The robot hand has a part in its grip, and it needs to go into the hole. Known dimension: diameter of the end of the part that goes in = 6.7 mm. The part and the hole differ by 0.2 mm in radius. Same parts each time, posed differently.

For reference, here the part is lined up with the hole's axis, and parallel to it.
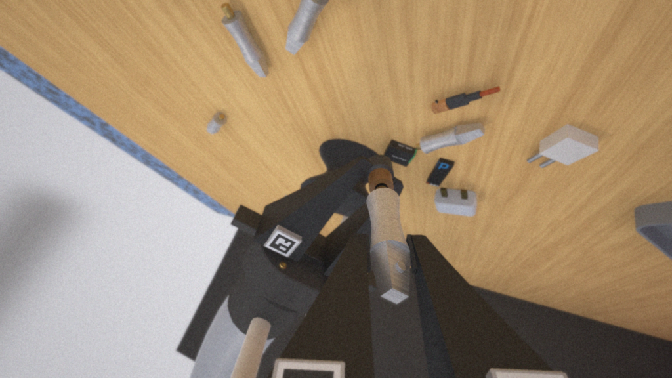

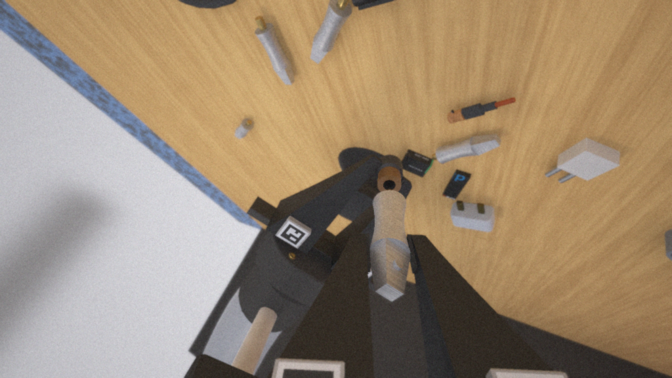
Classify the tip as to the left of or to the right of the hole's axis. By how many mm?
right, 0.1 mm
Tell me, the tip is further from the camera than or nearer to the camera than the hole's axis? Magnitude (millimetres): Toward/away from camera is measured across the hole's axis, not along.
nearer, 0.1 mm
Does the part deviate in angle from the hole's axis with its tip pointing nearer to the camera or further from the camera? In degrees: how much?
further, 0.1°
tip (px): [389, 194]
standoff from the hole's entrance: 9.2 mm

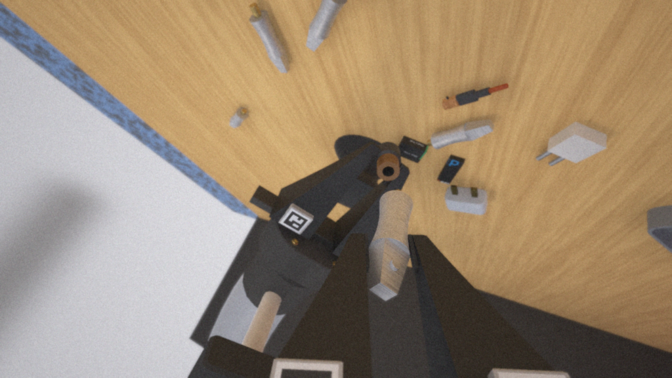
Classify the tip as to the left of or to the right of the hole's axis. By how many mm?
right, 4.2 mm
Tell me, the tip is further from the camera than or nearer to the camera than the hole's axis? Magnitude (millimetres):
further, 2.9 mm
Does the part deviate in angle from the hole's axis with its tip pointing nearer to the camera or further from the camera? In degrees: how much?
further, 3.2°
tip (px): [397, 194]
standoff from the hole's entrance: 19.1 mm

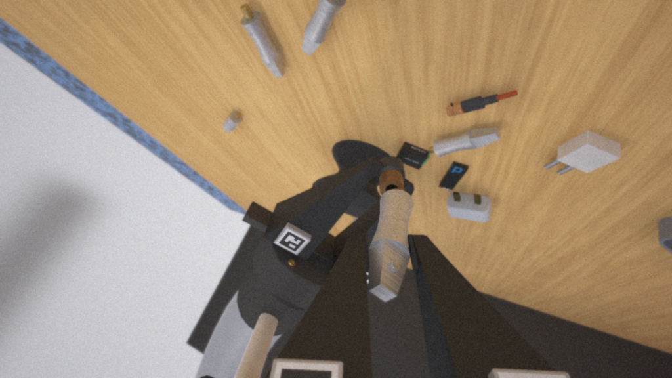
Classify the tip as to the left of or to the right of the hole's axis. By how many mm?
right, 3.2 mm
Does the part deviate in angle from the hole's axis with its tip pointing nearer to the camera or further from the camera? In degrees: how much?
further, 2.4°
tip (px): [398, 192]
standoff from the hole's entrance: 2.5 mm

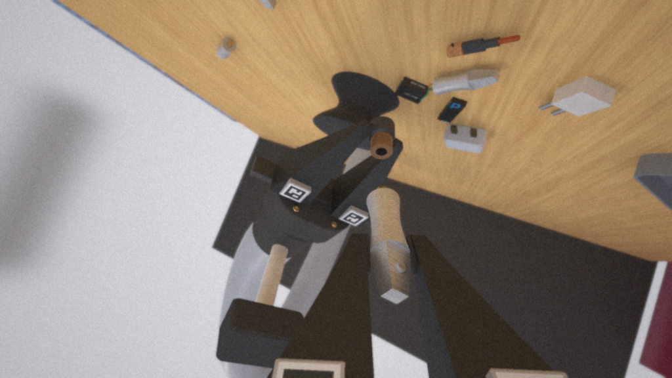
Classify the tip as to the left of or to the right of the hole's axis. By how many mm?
right, 0.6 mm
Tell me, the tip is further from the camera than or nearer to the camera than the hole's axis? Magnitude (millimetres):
nearer, 1.4 mm
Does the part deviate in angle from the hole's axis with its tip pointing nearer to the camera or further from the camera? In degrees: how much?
further, 17.8°
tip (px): [381, 190]
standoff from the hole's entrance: 29.6 mm

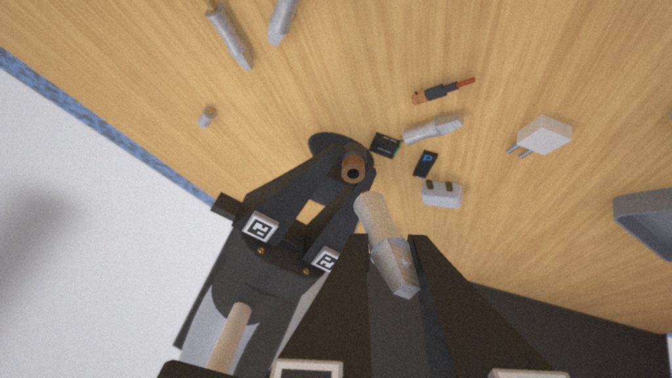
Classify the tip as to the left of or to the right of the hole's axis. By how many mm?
right, 6.5 mm
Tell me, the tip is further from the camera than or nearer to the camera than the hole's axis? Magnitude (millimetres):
further, 6.6 mm
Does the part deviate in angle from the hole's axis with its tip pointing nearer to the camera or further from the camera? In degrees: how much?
further, 4.5°
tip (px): [365, 195]
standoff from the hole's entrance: 11.3 mm

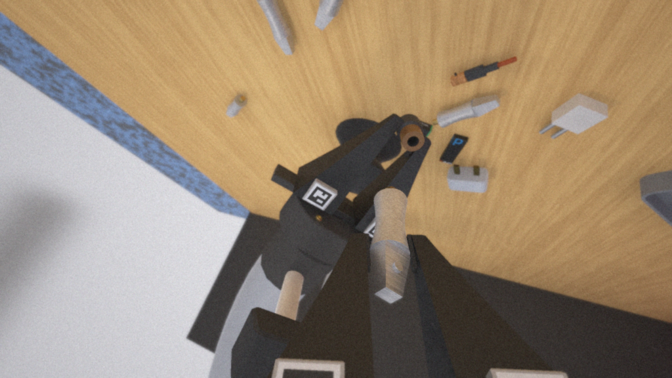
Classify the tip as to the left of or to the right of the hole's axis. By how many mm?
left, 18.6 mm
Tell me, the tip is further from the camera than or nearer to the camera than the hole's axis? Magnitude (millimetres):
further, 7.3 mm
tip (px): [390, 191]
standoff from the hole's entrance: 32.8 mm

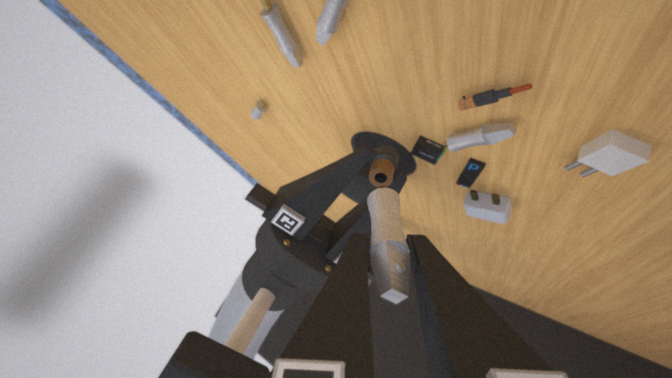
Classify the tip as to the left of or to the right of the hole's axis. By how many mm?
right, 2.3 mm
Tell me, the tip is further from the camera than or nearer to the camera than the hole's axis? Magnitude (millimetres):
further, 2.3 mm
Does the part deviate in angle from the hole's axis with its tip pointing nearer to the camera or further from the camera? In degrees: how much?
further, 1.6°
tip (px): [382, 190]
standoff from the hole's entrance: 7.7 mm
